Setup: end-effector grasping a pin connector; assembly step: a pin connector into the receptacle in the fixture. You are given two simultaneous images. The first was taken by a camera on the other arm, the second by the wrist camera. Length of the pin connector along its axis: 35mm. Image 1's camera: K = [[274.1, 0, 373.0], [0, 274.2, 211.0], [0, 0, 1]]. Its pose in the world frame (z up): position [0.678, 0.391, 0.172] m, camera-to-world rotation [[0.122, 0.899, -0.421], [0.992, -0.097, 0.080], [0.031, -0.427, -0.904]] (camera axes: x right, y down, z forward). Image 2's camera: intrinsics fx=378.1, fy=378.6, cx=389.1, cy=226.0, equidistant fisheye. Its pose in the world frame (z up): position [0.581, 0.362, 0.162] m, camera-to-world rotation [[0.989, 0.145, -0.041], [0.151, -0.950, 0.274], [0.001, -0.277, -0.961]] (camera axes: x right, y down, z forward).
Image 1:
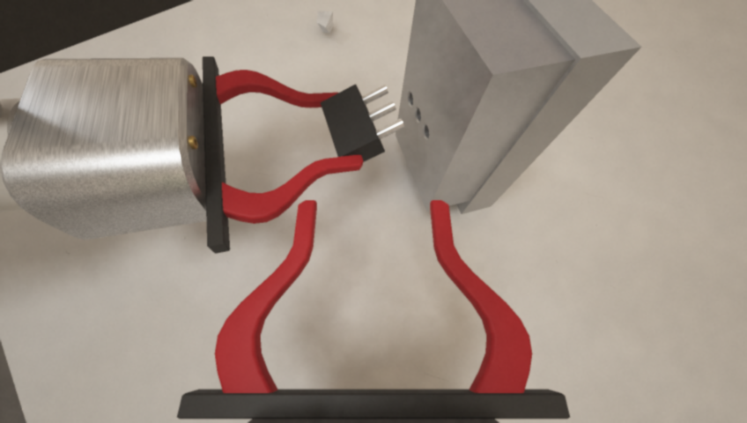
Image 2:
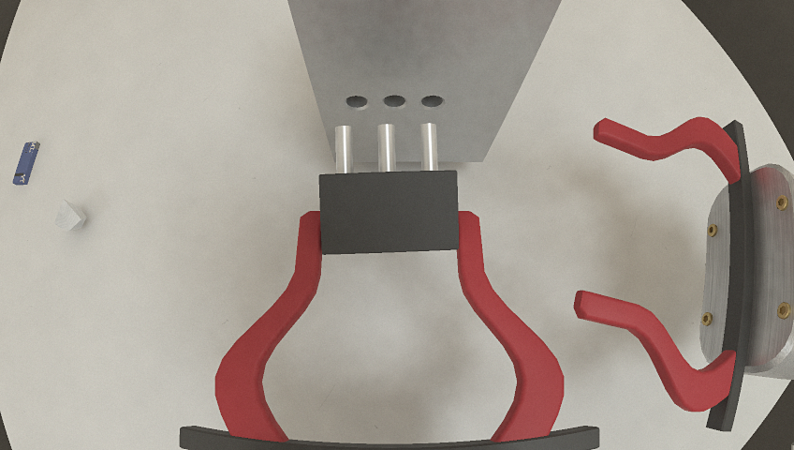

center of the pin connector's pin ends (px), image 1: [394, 105]
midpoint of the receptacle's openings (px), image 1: [417, 115]
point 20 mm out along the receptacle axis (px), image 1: [382, 122]
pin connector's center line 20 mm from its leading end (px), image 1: [359, 122]
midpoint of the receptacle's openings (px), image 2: [394, 102]
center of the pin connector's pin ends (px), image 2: [386, 125]
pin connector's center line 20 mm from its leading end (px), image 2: [388, 195]
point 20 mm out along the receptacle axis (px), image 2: [395, 158]
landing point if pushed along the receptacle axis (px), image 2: [385, 89]
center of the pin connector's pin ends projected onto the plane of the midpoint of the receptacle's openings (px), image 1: [418, 100]
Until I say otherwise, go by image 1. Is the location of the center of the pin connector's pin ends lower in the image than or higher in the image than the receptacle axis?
higher
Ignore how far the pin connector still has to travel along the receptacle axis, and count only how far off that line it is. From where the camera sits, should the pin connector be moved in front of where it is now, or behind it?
behind
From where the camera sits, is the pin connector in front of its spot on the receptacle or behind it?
in front
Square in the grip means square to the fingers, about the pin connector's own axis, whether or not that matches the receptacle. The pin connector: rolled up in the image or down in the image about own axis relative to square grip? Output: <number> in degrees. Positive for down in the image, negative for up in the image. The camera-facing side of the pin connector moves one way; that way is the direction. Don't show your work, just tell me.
2
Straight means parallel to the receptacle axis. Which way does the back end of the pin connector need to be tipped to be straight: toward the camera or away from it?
The back end needs to be tipped toward the camera.
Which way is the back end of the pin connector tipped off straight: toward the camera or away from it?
The back end is tipped away from the camera.
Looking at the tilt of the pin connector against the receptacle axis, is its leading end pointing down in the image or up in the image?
up
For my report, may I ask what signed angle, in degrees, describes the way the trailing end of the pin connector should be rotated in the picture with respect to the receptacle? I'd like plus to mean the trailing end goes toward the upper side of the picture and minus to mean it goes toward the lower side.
+15°
